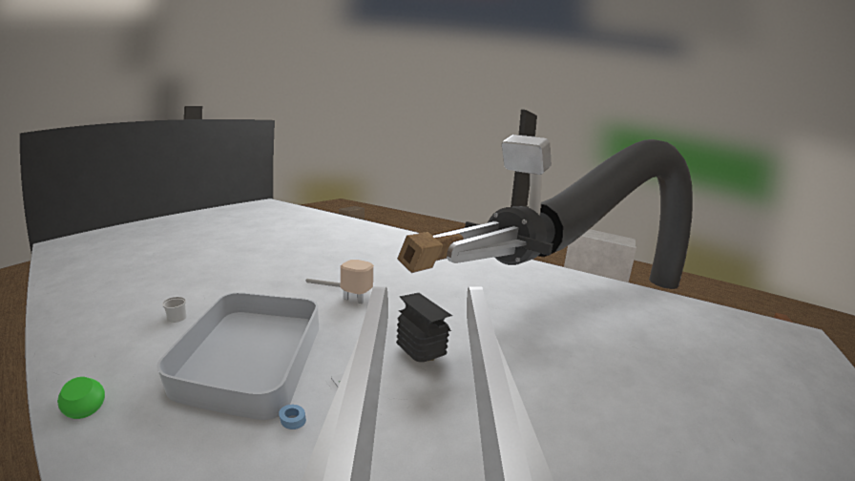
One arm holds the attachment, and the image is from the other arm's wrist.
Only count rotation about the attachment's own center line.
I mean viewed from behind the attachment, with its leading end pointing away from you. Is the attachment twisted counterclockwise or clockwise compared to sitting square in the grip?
Counterclockwise

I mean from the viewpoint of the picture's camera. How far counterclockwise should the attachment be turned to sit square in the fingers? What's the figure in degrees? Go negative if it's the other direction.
21

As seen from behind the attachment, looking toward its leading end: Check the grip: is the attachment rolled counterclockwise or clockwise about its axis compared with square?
Counterclockwise
